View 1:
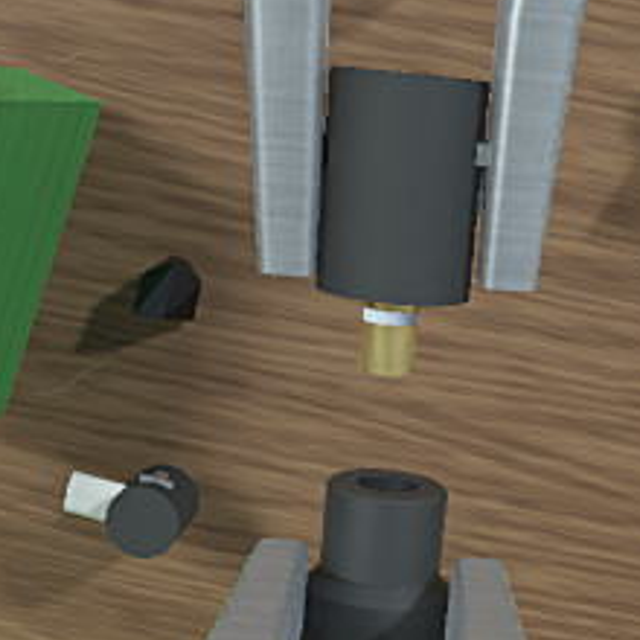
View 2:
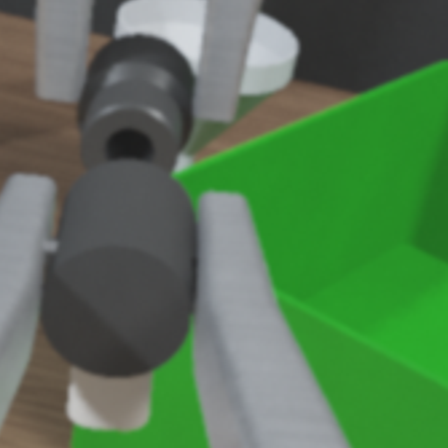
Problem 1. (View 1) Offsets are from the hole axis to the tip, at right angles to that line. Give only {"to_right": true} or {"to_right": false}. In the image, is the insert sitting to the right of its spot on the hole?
{"to_right": false}
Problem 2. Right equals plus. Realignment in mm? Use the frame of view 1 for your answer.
1 mm
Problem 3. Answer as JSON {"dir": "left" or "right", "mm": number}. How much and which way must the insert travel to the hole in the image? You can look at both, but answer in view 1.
{"dir": "right", "mm": 1}
